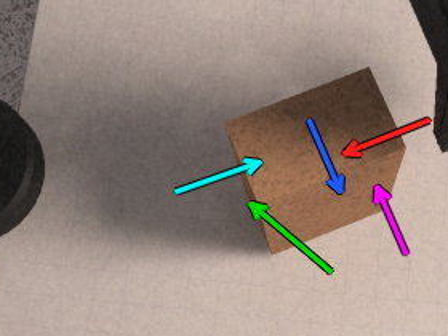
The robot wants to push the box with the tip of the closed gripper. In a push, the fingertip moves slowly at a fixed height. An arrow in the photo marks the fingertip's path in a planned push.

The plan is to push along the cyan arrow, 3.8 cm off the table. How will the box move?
It slides, and turns clockwise by about 5° (seen from above).
